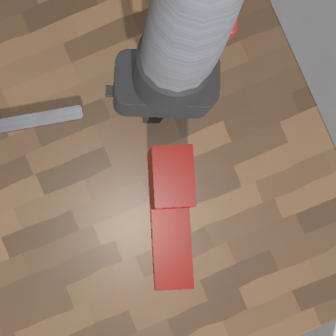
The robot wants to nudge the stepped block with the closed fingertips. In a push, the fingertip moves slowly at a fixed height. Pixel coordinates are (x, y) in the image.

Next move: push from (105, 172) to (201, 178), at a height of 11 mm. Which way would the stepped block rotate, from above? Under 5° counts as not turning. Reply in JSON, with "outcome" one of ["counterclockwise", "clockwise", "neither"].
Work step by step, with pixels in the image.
In the image, it goes mostly right.
The center of mass is at (170, 195).
The push's line passes above the center of mass.
Pushing right, above the center of mass, turns it clockwise.
Answer: {"outcome": "clockwise"}
